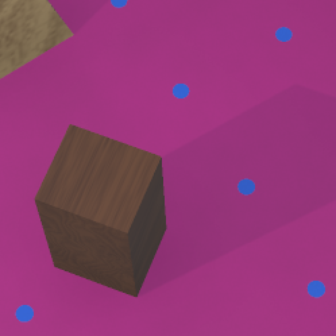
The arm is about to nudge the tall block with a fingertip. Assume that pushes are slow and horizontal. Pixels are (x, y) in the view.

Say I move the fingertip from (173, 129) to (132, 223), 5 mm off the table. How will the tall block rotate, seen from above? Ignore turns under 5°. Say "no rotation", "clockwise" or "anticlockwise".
clockwise
